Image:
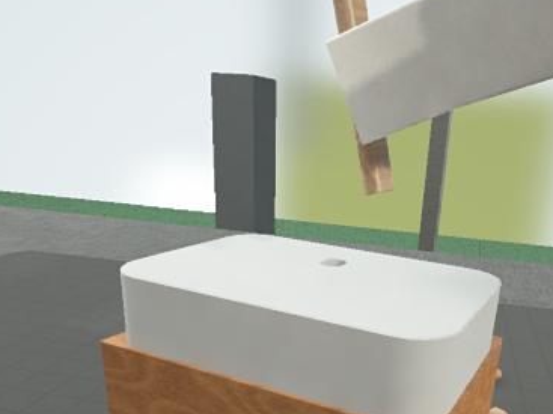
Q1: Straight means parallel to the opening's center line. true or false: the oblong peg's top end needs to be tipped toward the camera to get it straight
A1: true
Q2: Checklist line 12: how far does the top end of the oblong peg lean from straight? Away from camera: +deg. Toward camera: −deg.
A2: 7°
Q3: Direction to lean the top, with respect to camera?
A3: Toward the camera.
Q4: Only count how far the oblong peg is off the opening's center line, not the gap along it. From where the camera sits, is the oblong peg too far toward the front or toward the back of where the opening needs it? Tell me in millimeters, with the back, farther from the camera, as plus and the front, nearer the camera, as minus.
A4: -4.6 mm
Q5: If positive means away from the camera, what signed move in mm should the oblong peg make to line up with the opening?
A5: +4.6 mm
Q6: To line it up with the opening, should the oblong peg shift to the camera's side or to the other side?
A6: the other side
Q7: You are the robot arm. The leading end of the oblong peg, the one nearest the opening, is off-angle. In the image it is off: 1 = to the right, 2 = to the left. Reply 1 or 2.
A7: 1
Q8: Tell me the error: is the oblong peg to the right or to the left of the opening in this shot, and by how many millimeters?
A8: To the right, 9.6 millimeters
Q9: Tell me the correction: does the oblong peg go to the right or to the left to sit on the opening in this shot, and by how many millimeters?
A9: To the left, 9.6 millimeters
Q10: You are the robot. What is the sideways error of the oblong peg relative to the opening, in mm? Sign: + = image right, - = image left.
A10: +9.6 mm
